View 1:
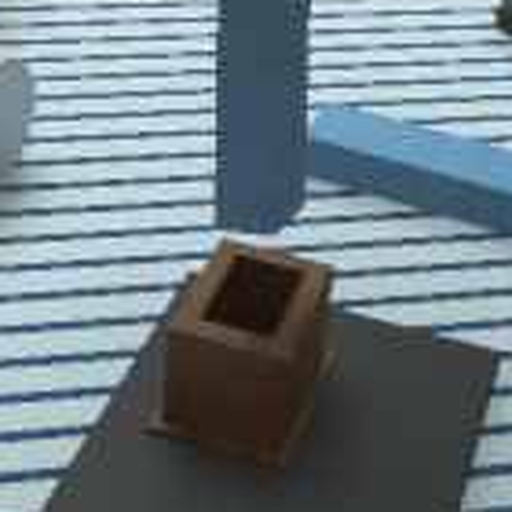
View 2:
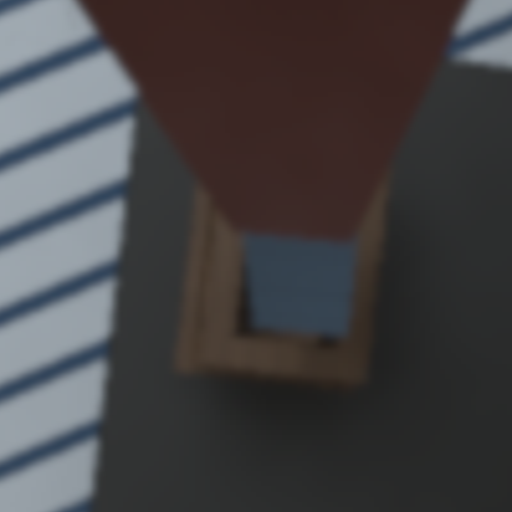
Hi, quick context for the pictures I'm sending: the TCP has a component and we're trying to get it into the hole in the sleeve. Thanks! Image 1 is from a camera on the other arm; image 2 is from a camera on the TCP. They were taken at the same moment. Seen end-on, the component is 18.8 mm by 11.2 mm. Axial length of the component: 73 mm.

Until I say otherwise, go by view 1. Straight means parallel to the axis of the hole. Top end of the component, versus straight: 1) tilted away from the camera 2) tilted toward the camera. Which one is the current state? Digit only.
1
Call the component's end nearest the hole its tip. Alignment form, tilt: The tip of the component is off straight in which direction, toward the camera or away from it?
The tip is off straight by 17° toward the camera.
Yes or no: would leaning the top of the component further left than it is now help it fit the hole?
no
